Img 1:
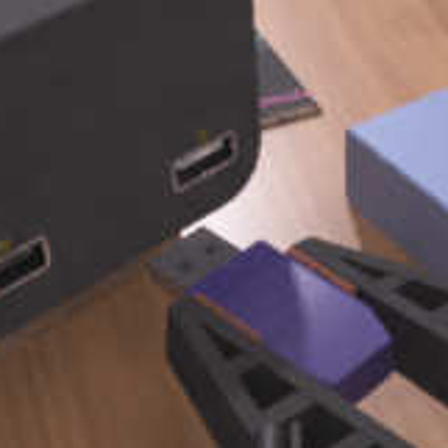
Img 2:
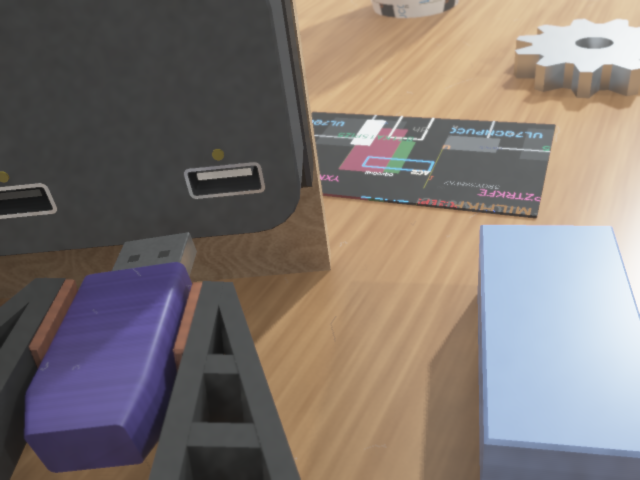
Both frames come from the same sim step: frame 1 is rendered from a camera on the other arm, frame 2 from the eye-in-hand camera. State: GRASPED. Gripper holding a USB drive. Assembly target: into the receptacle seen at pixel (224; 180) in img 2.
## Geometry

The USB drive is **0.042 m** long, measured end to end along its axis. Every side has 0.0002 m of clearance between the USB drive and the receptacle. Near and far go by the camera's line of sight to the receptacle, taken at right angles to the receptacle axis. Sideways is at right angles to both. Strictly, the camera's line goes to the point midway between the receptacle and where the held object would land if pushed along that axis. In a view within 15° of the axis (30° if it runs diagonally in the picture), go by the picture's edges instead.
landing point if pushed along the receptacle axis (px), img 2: (168, 226)
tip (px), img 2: (161, 246)
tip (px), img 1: (176, 251)

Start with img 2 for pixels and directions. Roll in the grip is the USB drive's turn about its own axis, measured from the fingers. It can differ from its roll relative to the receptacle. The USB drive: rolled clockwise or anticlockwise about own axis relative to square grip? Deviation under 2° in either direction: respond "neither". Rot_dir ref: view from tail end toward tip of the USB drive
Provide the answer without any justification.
anticlockwise
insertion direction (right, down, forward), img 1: [-0.72, -0.47, 0.52]
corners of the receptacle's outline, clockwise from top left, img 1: (174, 165), (232, 132), (233, 157), (177, 189)

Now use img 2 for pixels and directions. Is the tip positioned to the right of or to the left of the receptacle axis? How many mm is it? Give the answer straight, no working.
6.8 mm left

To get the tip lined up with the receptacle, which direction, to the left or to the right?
right

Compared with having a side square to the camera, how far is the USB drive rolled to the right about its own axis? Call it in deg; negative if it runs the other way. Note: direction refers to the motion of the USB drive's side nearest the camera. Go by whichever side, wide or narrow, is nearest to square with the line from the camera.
-35
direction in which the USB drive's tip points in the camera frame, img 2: [0.01, -0.59, 0.81]
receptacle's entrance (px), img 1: (204, 161)
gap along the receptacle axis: 6.1 mm
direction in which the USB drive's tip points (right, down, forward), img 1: [-0.72, -0.47, 0.52]

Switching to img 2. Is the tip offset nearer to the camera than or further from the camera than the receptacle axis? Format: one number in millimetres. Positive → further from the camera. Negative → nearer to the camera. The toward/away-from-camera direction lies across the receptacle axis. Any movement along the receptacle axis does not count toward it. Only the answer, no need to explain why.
13.4

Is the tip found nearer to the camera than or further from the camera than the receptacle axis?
further
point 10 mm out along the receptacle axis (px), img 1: (246, 186)
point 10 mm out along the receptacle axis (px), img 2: (216, 212)
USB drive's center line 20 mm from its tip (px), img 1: (261, 310)
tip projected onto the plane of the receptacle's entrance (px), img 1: (151, 235)

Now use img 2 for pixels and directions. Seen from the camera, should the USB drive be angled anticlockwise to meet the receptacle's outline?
No

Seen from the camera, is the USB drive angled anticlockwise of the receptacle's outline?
Yes
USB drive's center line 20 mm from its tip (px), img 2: (131, 325)
